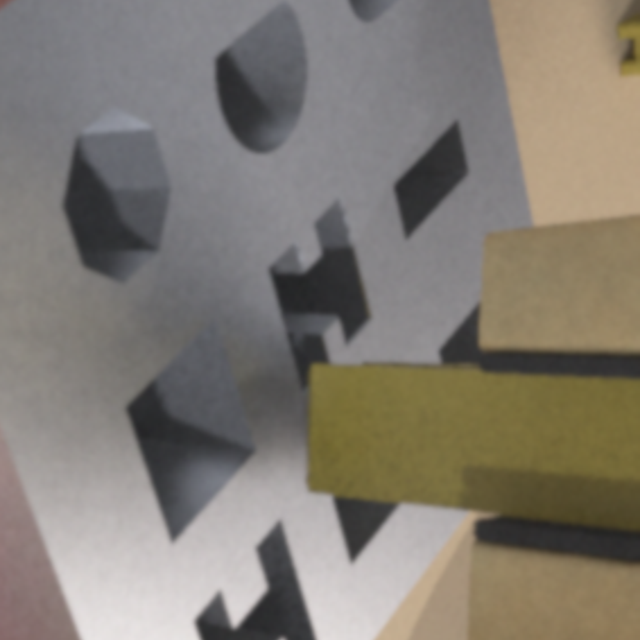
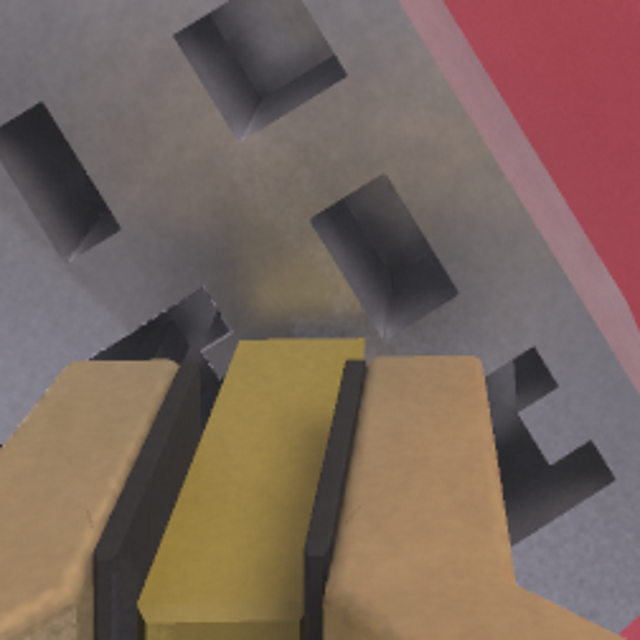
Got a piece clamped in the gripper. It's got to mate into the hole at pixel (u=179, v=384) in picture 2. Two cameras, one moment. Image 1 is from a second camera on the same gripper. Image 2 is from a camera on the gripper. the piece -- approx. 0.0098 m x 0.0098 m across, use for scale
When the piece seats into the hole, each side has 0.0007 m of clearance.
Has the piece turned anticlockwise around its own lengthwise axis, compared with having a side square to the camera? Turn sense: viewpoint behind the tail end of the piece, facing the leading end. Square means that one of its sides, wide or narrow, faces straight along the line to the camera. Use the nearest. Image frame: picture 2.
yes
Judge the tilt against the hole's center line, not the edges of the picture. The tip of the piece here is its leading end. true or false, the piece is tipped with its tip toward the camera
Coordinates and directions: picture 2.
true
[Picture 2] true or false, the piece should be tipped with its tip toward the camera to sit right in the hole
false
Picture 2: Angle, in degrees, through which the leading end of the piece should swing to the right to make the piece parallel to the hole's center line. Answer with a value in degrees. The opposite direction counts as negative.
-1
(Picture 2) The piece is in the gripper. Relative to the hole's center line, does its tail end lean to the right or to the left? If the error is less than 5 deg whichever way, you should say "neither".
neither
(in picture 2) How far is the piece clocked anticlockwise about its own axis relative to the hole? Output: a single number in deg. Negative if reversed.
-31
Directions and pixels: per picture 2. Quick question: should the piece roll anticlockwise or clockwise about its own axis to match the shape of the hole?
anticlockwise
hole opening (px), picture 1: (322, 294)
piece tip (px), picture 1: (337, 425)
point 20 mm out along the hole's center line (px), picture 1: (595, 301)
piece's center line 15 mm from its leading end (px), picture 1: (536, 439)
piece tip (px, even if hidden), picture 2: (303, 396)
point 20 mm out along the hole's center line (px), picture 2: (118, 529)
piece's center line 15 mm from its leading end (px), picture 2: (273, 508)
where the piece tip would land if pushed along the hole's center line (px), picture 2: (306, 384)
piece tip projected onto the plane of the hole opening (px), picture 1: (313, 422)
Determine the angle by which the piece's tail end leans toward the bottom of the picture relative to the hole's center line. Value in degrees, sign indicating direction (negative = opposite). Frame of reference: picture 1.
-1
